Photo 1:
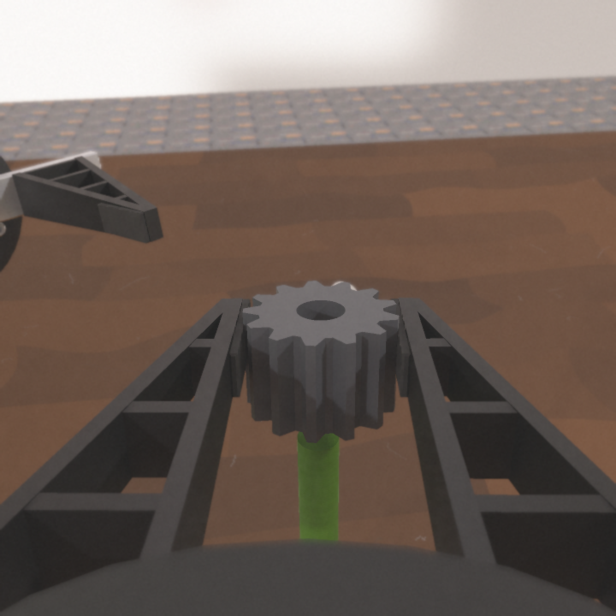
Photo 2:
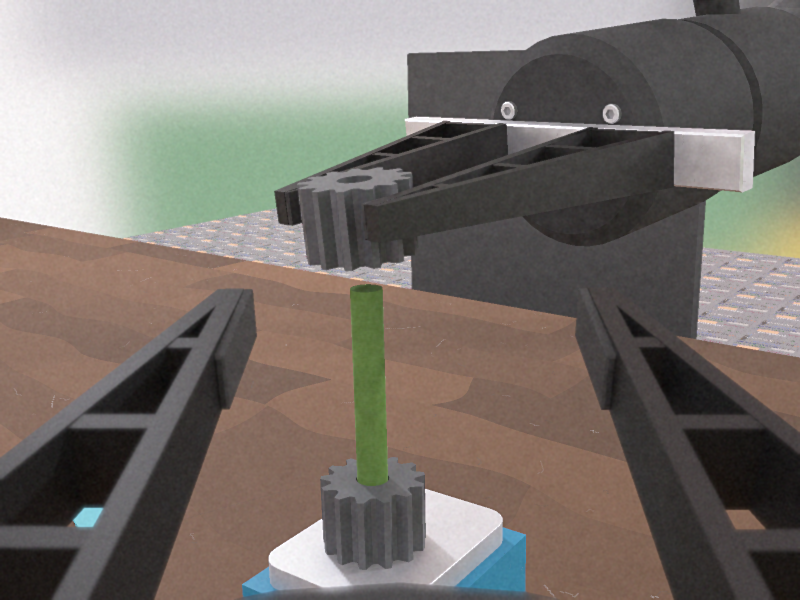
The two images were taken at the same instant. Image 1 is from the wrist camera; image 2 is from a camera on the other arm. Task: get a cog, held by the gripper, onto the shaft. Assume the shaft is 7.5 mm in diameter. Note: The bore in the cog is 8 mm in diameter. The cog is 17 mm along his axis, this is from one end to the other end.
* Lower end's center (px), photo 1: [321, 400]
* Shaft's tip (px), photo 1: [318, 436]
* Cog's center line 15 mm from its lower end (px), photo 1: [320, 321]
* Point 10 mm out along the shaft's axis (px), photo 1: [317, 391]
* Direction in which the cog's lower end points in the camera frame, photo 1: [0.01, 0.91, 0.41]
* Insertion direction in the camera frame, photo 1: [0.01, 0.87, 0.49]
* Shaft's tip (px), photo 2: [366, 288]
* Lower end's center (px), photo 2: [362, 254]
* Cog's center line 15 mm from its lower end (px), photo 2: [355, 188]
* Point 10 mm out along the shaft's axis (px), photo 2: [364, 245]
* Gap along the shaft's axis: 7.9 mm
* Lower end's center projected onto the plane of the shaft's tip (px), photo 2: [363, 288]
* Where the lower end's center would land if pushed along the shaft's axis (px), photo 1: [321, 436]
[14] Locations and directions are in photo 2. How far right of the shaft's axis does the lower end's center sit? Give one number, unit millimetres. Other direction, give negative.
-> -0.6
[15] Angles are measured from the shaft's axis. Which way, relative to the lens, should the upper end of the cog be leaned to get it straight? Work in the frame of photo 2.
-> Away from the lens
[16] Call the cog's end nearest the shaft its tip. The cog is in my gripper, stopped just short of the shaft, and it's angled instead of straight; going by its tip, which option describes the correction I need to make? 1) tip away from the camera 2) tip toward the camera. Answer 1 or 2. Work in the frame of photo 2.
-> 2
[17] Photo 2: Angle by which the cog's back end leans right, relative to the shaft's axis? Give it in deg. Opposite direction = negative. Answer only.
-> -4
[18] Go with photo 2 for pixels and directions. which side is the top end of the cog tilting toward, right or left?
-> left
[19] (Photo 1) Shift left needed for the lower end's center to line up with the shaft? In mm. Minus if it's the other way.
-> 0.6
